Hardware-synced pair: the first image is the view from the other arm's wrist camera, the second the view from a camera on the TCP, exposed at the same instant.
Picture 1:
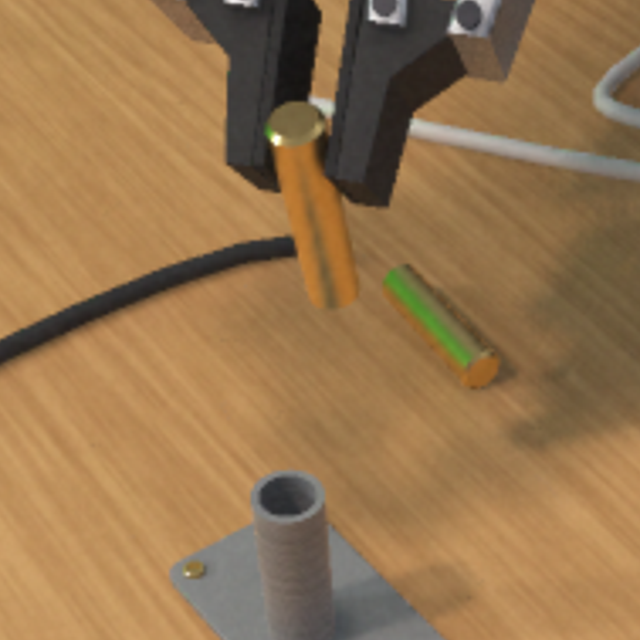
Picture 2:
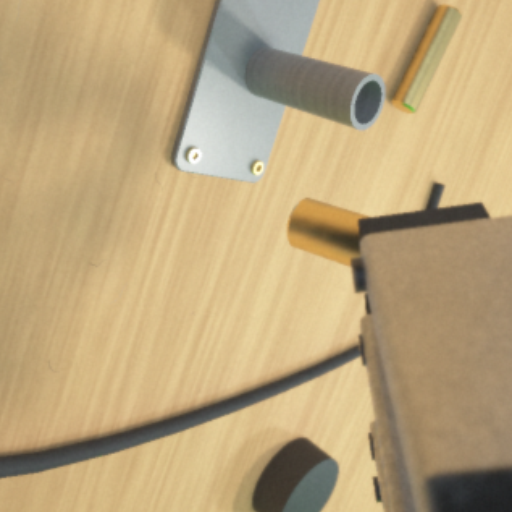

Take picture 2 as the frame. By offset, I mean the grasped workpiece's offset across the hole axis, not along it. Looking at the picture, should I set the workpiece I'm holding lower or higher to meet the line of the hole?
higher
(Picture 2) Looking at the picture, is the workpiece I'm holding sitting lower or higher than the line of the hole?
lower
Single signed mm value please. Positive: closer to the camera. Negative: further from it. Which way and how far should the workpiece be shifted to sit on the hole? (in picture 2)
-31.5
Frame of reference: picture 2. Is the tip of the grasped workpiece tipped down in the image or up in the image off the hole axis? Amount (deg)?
down, 5.4°
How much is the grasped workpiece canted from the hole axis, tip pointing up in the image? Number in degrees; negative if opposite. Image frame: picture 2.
-5.4
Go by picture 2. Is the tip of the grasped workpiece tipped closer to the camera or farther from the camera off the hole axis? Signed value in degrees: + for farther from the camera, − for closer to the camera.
-11.4
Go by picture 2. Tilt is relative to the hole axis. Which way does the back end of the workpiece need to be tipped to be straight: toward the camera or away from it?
The back end needs to be tipped toward the camera.
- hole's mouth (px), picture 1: (287, 495)
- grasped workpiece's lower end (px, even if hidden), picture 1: (335, 292)
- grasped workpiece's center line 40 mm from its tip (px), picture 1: (297, 134)
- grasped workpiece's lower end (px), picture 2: (297, 221)
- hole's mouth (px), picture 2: (368, 102)
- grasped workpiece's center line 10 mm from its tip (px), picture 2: (338, 234)
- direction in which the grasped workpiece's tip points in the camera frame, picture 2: [-0.84, -0.28, 0.47]
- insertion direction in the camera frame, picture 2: [-0.70, -0.36, 0.62]
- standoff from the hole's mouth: 15.1 mm
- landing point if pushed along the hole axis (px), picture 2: (249, 197)
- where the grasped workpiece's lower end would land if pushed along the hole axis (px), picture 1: (338, 352)
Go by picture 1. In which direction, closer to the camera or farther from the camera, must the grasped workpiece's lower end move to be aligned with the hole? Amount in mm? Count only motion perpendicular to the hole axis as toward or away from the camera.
closer, 42.8 mm
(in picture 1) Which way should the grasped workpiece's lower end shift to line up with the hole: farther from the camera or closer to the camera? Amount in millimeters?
closer, 42.8 mm
